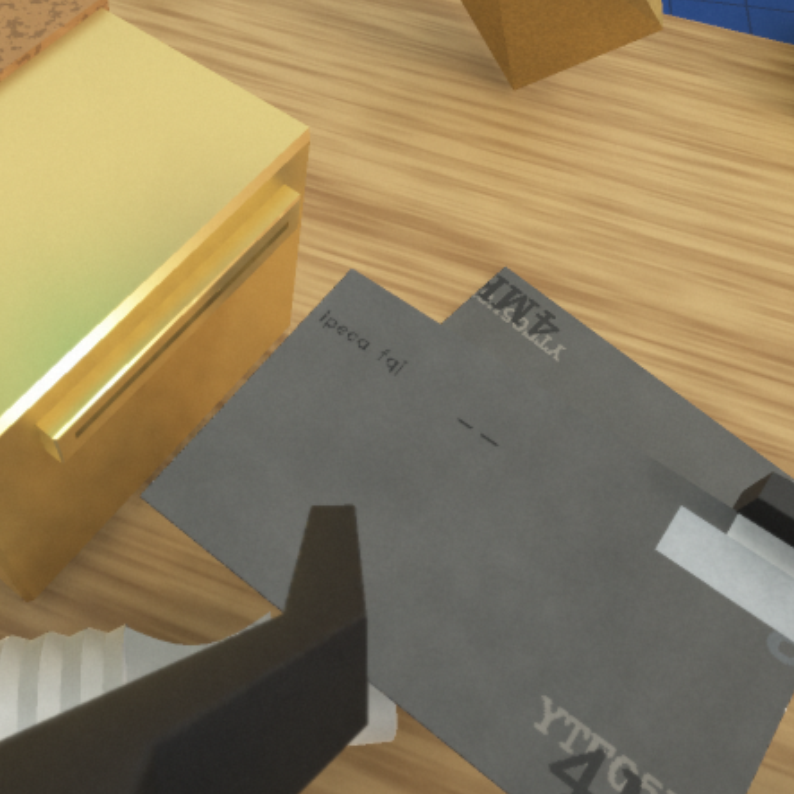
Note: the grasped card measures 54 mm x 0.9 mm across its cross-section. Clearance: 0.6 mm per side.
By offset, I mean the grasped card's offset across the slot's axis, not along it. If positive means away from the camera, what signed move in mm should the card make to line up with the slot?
+3.4 mm
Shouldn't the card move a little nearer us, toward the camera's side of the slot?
No
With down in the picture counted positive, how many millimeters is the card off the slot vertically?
0.9 mm
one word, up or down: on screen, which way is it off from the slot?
down
